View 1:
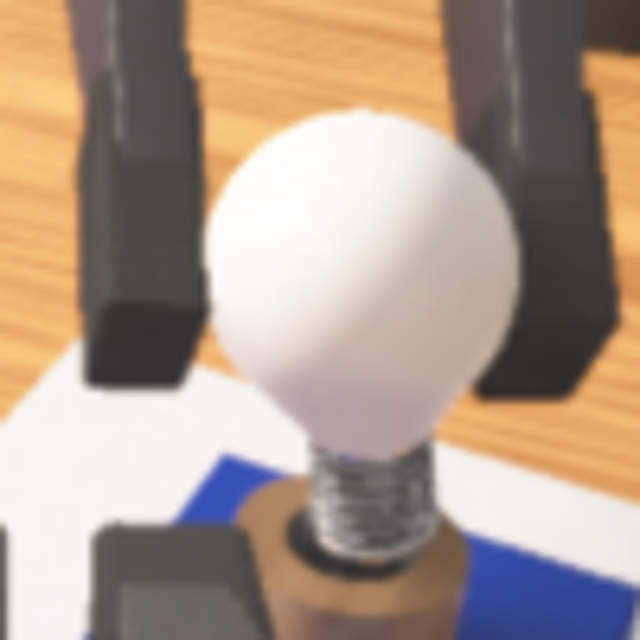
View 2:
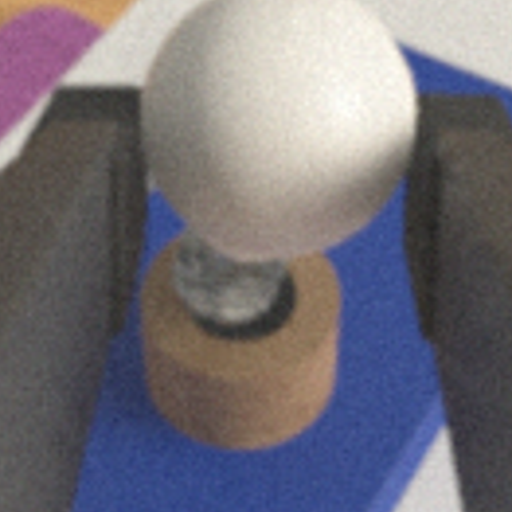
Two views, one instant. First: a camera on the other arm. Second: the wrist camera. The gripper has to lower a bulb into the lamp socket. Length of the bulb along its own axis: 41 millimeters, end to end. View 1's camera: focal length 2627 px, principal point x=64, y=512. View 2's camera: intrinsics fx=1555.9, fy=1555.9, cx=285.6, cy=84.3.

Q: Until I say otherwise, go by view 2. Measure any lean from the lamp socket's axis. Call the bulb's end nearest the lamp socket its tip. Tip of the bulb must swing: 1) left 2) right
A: 2

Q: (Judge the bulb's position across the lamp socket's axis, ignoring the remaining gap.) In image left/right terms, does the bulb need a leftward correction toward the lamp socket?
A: No

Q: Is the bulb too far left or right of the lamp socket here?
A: left

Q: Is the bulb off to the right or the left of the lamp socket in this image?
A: The left
